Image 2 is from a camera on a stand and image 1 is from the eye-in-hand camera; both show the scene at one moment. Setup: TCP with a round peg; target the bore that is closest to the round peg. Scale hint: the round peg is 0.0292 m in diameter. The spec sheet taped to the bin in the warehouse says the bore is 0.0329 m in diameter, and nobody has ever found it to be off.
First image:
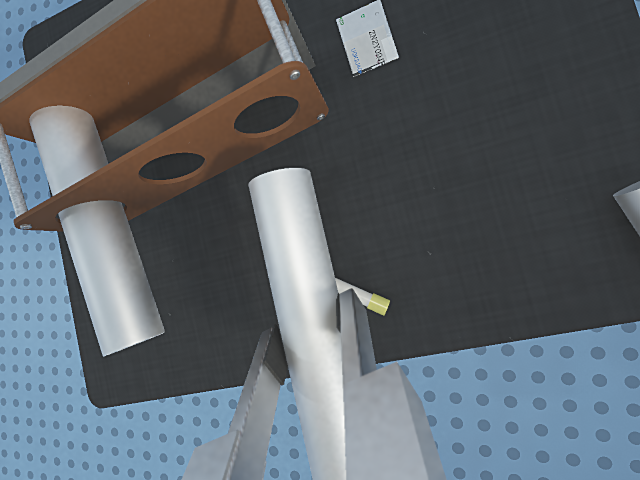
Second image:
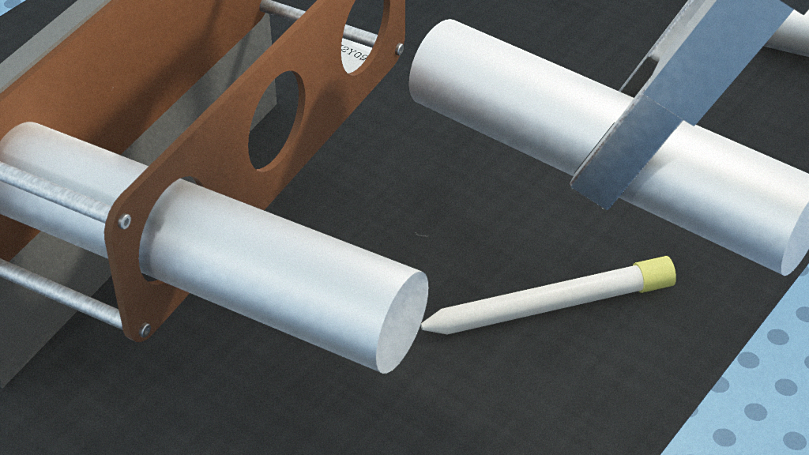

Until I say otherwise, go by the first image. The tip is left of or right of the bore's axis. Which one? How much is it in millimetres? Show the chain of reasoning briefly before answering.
Tip at (279, 179), bore at (267, 118)
Gap along the axis ≈ 29.3 mm
Pushed straight in, it lands at (257, 123)
Its miss has a component of 11.3 px left
Scale that way ≈ 2.11 px/mm
Offset = 11.3 / 2.11 = 5.4 mm
Final answer: 5.4 mm left
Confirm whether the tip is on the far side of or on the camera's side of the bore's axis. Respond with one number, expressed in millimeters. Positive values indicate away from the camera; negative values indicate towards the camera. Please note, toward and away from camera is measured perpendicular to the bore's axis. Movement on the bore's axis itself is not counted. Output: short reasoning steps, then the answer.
The first image: tip at (279, 179), bore at (267, 118)
The second image: tip at (436, 61), bore at (366, 28)
Let g be the gap along the axis, d the offset away from the first image's camera, and s the offset to the right in the first image
s ≈ -5.4 mm
In the first image it looks 26.3 mm out along the axis: 0.88 g + 0.47 d + 0.01 s = 26.3
In the second image it looks 3.4 mm across the axis (down is positive): 0.9 d - 0.44 s = 3.4
Solving: g = 29.3 mm, d = 1.1 mm
Final answer: 1.1
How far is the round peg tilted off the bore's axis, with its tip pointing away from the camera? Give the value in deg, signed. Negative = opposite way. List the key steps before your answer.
If it were straight, the round peg would be seen about 72° from end-on
It's seen about 74° from end-on
Its rear end leans 74 - 72 = 2° away from the camera, so its tip points towards the camera
Final answer: -2
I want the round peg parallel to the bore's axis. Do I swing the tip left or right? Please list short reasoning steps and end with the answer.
Tip at (279, 179)
50 mm back along its center line: (303, 285)
If it were straight, that would be at (319, 280)
The difference has a component of 16.9 px left
At about 2.22 px/mm, that's 16.9 / 2.22 = 7.6 mm
Its rear end leans asin(7.6 / 50) = 9° that way, so its tip points right
Final answer: Left
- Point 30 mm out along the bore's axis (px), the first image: (290, 176)
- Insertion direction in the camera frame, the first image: [-0.37, -0.92, 0.10]
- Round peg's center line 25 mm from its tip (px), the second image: (499, 90)
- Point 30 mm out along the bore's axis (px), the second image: (445, 53)
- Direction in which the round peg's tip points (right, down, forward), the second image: [-0.79, -0.41, 0.45]
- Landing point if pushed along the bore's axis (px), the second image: (358, 36)
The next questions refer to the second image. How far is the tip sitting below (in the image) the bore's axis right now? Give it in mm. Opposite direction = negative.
3.4
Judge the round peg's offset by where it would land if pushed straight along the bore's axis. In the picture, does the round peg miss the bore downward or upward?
It misses downward in the picture.
